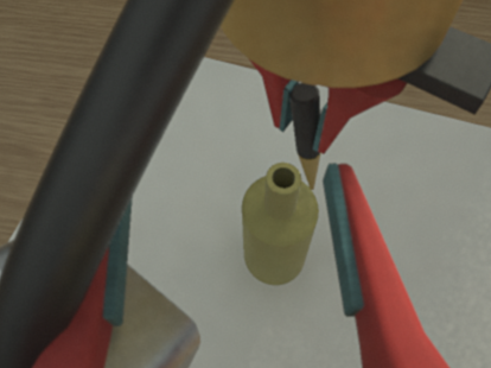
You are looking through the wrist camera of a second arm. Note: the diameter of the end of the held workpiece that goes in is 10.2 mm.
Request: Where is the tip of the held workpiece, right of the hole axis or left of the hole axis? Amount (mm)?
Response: Right, 14 mm
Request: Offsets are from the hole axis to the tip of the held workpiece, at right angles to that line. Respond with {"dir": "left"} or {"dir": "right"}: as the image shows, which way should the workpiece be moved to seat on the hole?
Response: {"dir": "left"}
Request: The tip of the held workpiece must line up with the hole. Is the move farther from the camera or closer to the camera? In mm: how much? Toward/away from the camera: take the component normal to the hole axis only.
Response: Farther, 6 mm
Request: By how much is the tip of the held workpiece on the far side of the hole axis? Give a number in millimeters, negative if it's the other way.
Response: -6
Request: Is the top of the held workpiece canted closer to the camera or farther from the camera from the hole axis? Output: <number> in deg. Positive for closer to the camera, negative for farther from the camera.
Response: -3
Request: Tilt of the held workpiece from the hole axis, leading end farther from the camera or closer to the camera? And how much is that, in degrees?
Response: Closer, 3°
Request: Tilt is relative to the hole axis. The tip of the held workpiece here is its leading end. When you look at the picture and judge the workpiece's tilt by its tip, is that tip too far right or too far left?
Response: The tip is too far right.
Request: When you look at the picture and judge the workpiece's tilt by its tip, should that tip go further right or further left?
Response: The tip should go further left.
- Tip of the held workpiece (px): (312, 188)
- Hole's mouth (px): (283, 177)
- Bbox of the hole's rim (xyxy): [271, 167, 295, 188]
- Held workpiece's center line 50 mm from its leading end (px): (306, 122)
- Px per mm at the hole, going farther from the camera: 1.9
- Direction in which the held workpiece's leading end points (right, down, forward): [0.18, 0.62, 0.76]
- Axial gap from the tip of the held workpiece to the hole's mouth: 8 mm
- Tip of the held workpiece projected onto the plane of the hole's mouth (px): (310, 195)
